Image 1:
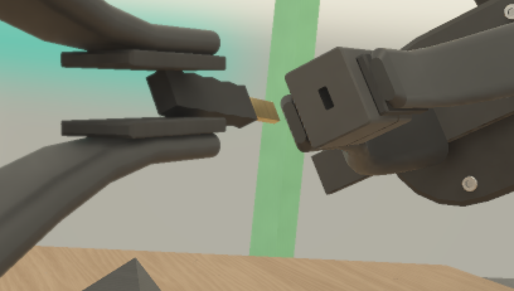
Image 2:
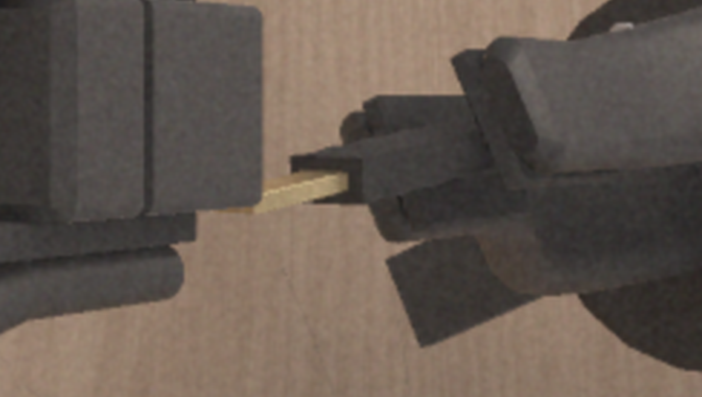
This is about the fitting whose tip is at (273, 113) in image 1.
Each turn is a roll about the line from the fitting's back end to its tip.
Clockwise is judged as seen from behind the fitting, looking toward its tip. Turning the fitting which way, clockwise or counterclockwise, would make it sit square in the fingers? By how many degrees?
25° clockwise
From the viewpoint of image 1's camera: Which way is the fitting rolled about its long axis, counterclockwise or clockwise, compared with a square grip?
Counterclockwise
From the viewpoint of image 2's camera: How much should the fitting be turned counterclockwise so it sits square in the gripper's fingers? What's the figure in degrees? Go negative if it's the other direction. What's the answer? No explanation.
25
